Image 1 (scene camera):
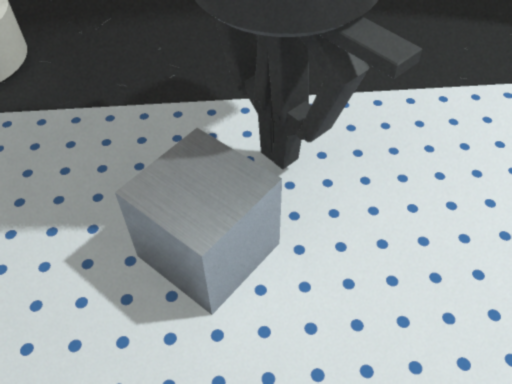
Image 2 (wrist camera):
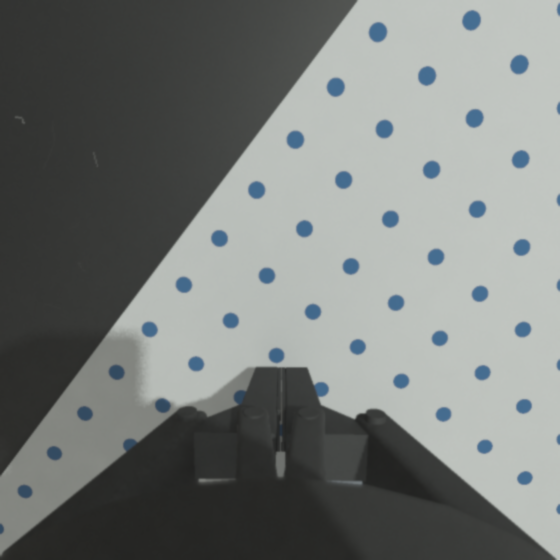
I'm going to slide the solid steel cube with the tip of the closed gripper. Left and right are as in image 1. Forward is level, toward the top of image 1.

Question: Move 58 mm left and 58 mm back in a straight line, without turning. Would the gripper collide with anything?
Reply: Yes.
